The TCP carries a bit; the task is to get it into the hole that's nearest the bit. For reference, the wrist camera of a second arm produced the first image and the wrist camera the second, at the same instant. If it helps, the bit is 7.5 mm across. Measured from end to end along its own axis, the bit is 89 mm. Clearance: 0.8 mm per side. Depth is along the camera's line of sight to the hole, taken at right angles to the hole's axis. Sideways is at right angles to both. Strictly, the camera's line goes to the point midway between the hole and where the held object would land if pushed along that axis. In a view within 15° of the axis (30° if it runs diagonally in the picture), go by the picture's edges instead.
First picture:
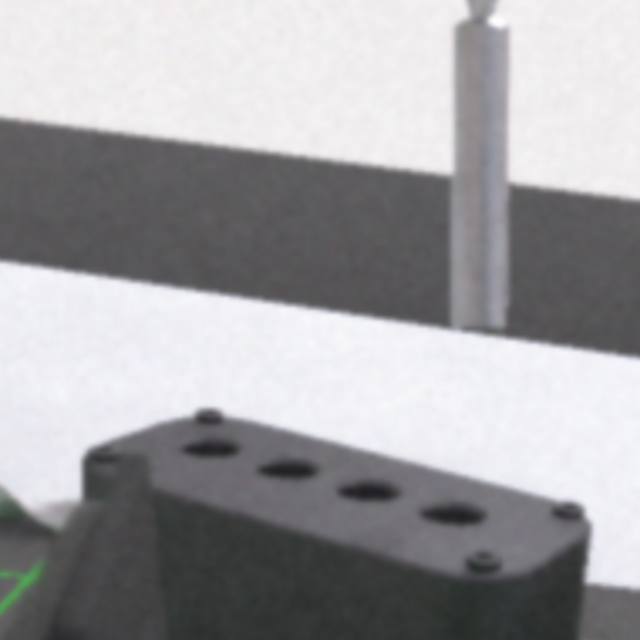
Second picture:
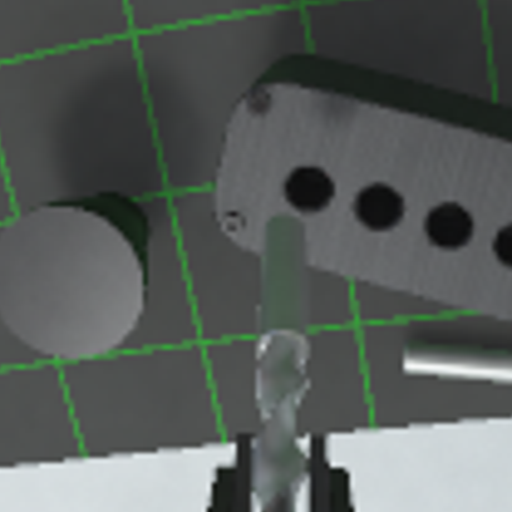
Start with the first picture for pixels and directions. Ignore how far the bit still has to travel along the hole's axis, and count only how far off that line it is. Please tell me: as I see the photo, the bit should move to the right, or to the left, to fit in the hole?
To the left
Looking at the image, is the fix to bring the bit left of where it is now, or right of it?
The fix is to bring it left.
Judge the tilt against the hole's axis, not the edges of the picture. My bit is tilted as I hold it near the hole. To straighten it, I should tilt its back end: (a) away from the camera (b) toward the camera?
b
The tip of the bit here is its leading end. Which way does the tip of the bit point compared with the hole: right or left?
Right
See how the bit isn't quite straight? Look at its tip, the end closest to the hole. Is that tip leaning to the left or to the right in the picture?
Right
